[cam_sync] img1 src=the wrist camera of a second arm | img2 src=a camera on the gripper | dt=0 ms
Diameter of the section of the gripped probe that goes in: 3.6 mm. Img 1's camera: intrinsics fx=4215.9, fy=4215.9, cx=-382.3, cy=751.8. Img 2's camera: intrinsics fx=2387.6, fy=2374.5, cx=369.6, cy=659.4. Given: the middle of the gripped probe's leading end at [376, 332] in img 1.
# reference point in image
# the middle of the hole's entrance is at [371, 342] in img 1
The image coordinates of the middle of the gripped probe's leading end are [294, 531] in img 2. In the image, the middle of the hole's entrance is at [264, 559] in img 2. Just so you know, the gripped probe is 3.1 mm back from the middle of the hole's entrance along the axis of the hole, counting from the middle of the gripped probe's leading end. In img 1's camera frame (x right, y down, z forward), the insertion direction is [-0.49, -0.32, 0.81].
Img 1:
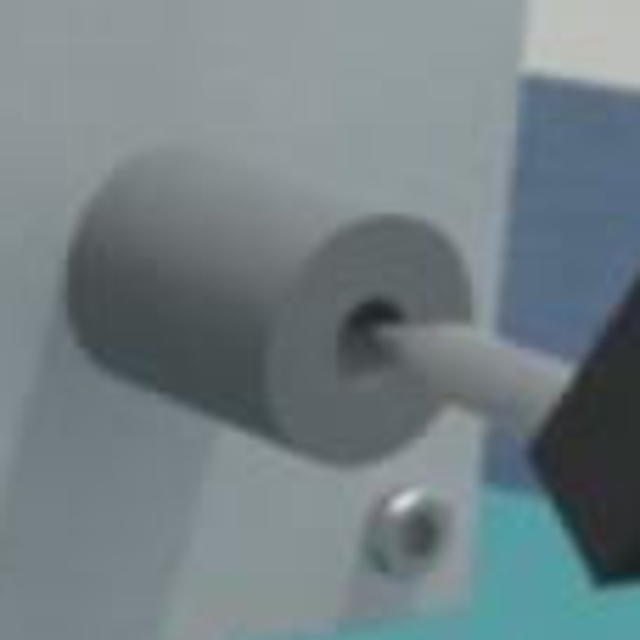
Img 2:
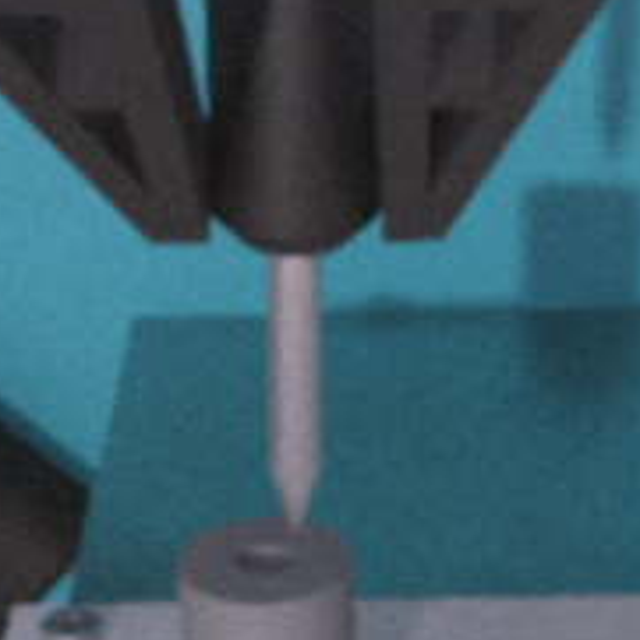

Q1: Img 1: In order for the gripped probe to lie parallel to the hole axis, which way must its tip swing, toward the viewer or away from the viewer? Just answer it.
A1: toward

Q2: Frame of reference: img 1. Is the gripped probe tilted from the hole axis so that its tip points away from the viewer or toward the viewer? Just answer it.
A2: away

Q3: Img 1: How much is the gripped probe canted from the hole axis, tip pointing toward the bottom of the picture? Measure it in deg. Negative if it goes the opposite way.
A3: -1

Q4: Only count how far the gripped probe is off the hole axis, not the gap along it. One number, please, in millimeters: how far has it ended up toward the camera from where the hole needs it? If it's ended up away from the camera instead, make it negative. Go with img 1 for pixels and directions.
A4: +2.7 mm

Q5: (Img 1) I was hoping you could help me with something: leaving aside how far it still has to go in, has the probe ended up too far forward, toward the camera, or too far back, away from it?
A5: forward

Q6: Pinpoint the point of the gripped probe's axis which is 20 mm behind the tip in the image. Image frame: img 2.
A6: [294, 267]

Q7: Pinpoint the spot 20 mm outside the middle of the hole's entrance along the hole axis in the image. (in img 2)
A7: [250, 302]

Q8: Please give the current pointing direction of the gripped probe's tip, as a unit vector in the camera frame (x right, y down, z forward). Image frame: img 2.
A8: [-0.02, 0.85, 0.53]

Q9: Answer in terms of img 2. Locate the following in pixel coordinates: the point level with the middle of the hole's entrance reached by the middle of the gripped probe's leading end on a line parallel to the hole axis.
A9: [296, 569]

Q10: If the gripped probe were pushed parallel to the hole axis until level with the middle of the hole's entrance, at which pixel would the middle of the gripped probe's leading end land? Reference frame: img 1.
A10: [335, 317]

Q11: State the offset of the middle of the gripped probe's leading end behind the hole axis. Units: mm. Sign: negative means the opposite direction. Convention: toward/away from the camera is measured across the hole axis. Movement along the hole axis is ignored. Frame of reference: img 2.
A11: -1.6
